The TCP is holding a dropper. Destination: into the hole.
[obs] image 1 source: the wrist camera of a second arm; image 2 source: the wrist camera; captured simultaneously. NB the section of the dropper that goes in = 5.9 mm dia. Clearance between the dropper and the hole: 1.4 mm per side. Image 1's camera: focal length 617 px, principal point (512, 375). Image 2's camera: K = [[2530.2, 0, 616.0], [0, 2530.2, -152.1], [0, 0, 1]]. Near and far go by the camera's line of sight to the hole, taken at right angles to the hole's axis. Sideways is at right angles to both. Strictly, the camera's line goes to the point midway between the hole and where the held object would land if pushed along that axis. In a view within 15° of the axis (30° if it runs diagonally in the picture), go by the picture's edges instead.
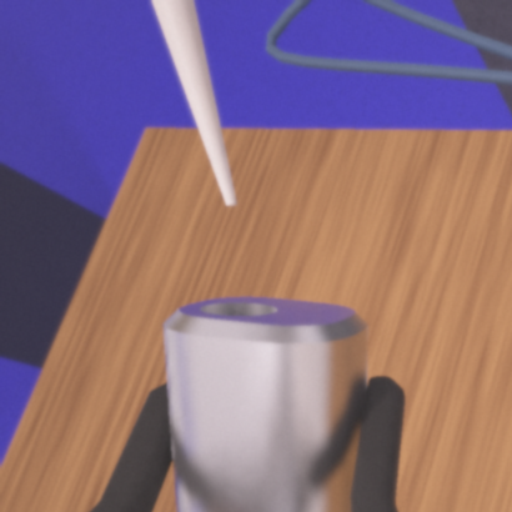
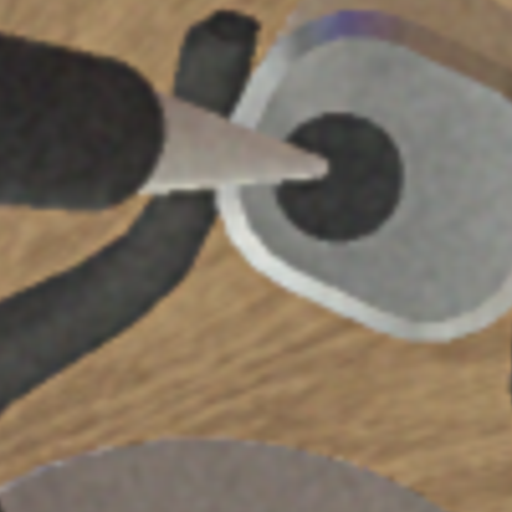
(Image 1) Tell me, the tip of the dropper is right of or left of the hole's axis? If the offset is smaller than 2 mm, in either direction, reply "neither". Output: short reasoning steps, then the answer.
Leading end at (231, 204), hole at (239, 309)
Gap along the axis ≈ 12.1 mm
Pushed straight in, it lands at (235, 304)
Its miss has a component of 3.7 px left
Scale that way ≈ 8.85 px/mm
Offset = 3.7 / 8.85 = 0.4 mm
Final answer: neither
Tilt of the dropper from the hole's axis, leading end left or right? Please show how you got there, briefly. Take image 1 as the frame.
Leading end at (231, 204)
20 mm back along its center line: (181, 31)
If it were straight, that would be at (224, 19)
The difference has a component of 45.8 px left
At about 9.98 px/mm, that's 45.8 / 9.98 = 4.6 mm
Its rear end leans asin(4.6 / 20) = 13° that way, so its leading end points right
Final answer: Right
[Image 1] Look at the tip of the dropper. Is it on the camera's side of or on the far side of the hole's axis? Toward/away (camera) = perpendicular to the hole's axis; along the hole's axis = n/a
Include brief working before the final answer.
Leading end at (231, 204), hole at (239, 309)
Gap along the axis ≈ 12.1 mm
Pushed straight in, it lands at (235, 304)
Its miss has a component of 4.2 px away from the camera
Scale that way ≈ 1.47 px/mm
Offset = 4.2 / 1.47 = 2.9 mm
Final answer: Far side
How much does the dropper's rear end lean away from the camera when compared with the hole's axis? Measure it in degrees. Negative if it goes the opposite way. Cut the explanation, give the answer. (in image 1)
14
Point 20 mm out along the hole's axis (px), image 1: (233, 134)
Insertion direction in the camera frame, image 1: [-0.08, 0.96, 0.27]
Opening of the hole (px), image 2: (338, 177)
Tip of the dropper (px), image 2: (318, 167)
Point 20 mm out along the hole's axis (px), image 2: (320, 240)
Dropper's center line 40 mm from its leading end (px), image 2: (51, 127)
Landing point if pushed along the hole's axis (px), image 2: (329, 134)
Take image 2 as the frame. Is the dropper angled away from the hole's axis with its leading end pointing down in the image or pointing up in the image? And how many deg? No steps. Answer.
Down, 12°
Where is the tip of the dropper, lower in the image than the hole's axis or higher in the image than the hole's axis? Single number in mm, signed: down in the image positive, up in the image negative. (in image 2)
-2.8
